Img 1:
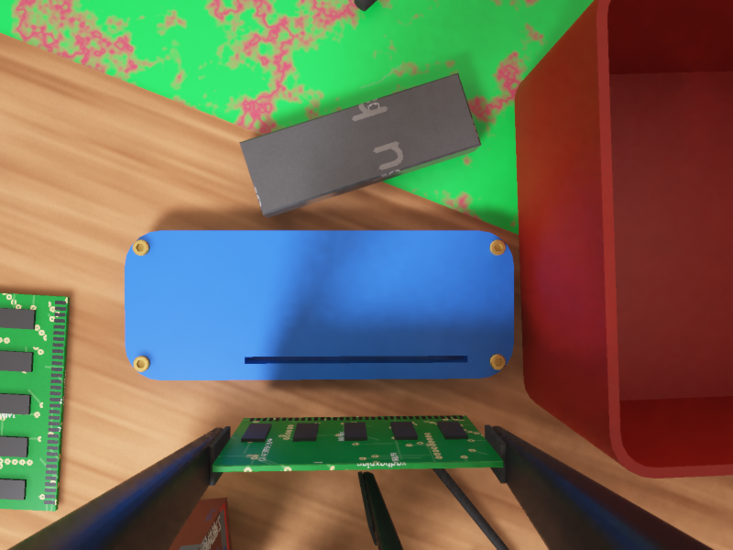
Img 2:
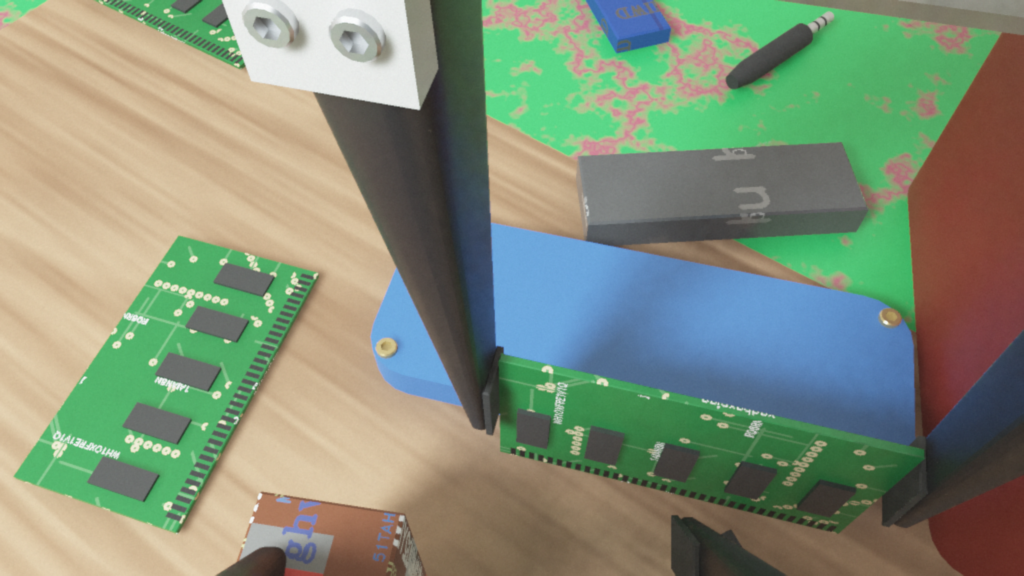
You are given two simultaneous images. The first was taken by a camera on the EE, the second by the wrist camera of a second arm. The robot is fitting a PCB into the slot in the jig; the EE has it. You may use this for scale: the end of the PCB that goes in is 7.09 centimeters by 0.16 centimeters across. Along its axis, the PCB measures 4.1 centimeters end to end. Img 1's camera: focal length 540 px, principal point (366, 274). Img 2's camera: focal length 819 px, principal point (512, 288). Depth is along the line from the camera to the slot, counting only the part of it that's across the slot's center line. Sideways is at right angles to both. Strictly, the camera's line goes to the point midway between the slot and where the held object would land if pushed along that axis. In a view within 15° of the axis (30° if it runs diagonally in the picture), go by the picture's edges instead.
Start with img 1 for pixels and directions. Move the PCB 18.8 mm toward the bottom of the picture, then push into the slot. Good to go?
Not yet. That move goes the wrong way. Move the PCB 18.8 mm toward the top of the picture. Then slide it straight in.

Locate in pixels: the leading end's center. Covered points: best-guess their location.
(355, 418)

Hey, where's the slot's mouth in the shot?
(356, 359)

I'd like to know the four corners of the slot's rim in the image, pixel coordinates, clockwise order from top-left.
(247, 356), (465, 355), (465, 362), (247, 363)

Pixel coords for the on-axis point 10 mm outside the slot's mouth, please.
(356, 365)

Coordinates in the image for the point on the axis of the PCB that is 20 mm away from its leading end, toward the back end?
(357, 438)

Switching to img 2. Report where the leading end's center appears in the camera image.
(665, 488)

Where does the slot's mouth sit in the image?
(678, 410)

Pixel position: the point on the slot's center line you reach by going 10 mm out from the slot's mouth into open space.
(685, 390)

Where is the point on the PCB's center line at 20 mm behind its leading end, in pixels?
(682, 452)

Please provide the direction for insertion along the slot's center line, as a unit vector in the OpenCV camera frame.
[0.01, 0.56, 0.83]

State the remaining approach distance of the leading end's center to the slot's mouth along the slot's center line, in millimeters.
0.9 mm

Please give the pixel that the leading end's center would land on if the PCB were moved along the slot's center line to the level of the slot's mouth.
(664, 489)

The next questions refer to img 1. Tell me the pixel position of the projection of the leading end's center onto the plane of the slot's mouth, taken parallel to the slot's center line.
(355, 418)
